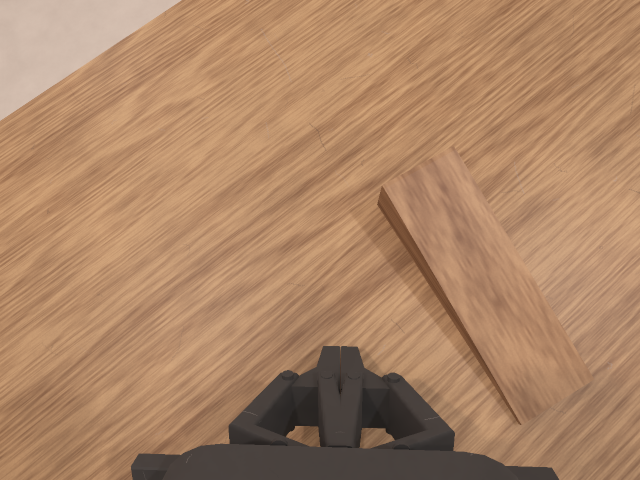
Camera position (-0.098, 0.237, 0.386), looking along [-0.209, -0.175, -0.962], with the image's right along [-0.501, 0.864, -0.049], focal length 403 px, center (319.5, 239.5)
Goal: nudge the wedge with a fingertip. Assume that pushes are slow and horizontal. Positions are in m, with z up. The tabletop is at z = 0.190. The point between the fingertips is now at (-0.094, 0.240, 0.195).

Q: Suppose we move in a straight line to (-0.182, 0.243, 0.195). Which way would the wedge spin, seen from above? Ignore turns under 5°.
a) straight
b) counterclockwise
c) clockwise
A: c

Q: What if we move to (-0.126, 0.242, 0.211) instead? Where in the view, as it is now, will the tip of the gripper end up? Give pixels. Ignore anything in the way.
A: (382, 299)
